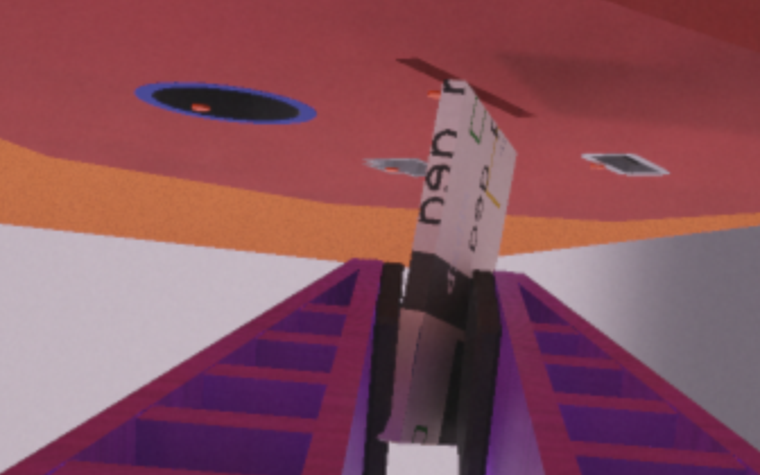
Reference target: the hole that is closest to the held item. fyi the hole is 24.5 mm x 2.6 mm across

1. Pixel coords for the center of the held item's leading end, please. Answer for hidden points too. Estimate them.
(484, 118)

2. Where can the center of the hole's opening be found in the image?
(472, 90)

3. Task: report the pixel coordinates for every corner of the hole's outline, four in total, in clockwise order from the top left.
(393, 59), (417, 57), (538, 116), (517, 117)

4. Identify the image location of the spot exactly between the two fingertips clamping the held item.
(431, 343)

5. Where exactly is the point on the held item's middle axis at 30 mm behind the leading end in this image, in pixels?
(428, 423)

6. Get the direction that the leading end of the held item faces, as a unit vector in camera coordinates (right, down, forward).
[0.18, -0.98, 0.07]

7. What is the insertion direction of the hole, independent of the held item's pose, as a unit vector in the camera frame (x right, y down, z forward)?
[0.09, -1.00, 0.02]

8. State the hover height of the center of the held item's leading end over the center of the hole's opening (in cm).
0.35 cm

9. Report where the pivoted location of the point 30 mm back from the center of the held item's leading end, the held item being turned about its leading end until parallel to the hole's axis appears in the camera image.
(458, 426)

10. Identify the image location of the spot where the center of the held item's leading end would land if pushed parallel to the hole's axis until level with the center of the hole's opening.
(487, 82)

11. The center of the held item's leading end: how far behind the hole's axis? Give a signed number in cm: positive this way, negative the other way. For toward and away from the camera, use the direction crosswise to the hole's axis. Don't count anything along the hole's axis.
-0.40

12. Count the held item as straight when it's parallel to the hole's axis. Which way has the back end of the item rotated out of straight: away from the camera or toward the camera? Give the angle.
Toward the camera, 2.5°

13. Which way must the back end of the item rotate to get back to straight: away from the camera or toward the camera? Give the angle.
Away from the camera, 2.5°

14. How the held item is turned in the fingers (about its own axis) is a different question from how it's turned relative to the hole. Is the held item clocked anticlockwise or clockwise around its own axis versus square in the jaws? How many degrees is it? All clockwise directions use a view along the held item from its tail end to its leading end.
Anticlockwise, 16.6 deg

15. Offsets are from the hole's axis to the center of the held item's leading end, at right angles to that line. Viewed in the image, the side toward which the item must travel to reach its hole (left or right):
Left

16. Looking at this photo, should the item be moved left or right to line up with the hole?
It should be moved left.

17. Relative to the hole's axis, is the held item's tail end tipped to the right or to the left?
Left

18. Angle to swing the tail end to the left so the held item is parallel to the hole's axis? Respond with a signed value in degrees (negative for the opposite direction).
-5.5

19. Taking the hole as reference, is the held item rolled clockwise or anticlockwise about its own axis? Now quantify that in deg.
Clockwise, 16.8 deg
